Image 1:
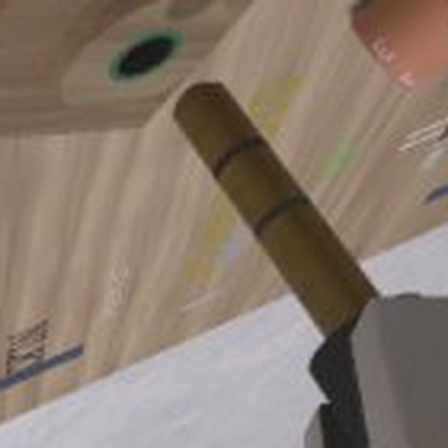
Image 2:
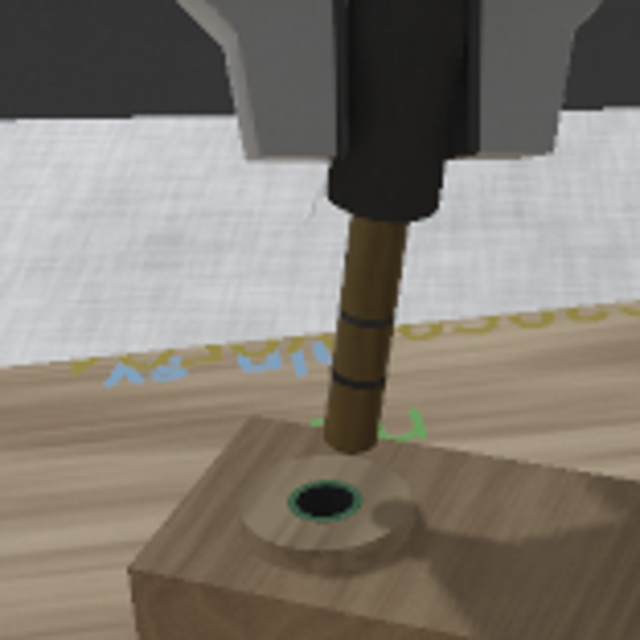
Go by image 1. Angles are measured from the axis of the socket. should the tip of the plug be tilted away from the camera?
no

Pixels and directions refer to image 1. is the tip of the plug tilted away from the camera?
yes

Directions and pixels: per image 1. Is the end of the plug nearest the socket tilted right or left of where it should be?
left

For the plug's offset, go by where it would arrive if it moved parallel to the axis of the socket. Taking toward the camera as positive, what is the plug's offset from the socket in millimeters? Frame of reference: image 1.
2.4 mm

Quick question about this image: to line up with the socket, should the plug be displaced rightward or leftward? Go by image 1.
It should be displaced leftward.

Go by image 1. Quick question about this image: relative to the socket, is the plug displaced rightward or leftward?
It's displaced rightward.

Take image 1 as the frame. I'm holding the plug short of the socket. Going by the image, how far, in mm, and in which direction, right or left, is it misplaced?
2.2 mm, right
